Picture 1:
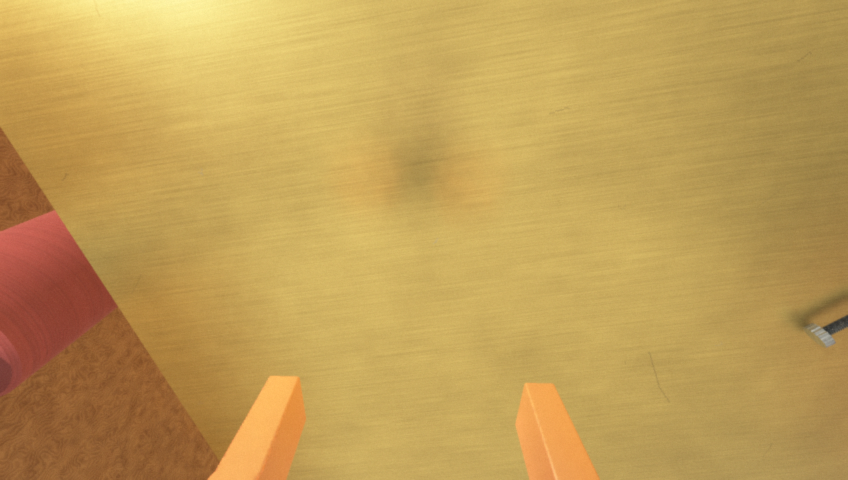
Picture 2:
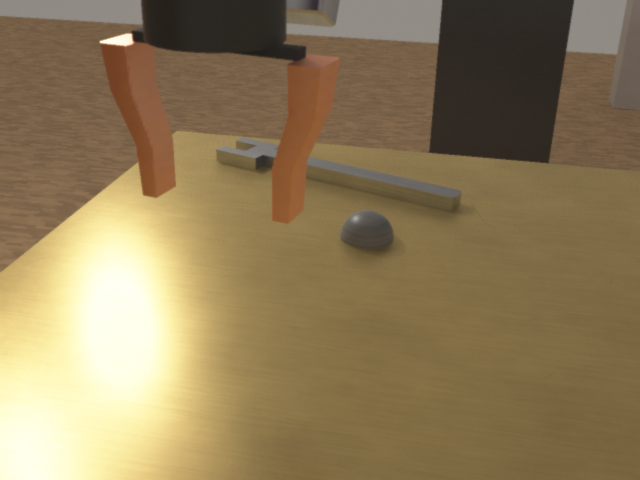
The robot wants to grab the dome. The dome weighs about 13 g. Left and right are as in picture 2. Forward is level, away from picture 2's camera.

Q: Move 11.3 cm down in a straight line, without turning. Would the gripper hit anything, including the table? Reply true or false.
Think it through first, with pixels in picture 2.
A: Path of the gripper's tip: (221, 202) to (227, 367)
Height above the table: 9.6 cm to -1.7 cm
After 9.7 cm, a finger hits the table at (288, 350).
Answer: true
